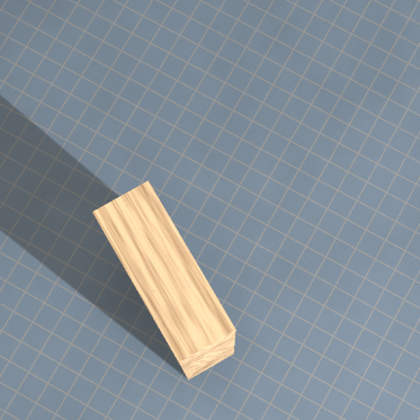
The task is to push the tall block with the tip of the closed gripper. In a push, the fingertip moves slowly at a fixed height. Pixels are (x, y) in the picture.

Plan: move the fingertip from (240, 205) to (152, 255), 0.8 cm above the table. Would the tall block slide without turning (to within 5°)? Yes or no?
No
